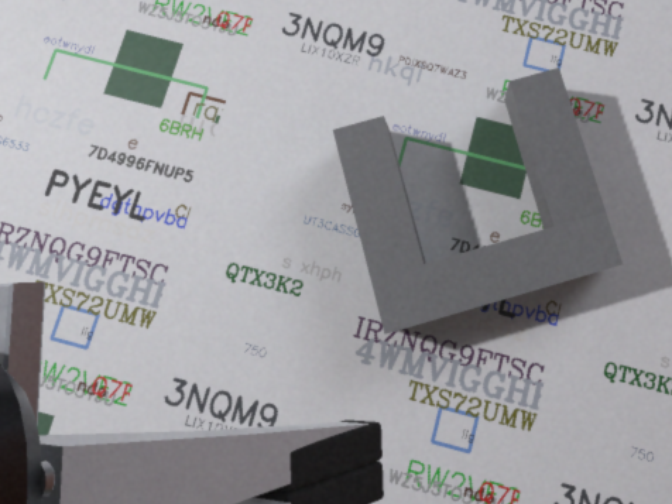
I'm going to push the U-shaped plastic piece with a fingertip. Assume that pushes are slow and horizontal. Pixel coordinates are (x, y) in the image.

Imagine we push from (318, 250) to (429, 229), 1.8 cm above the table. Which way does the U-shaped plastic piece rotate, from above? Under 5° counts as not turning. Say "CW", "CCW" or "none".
none
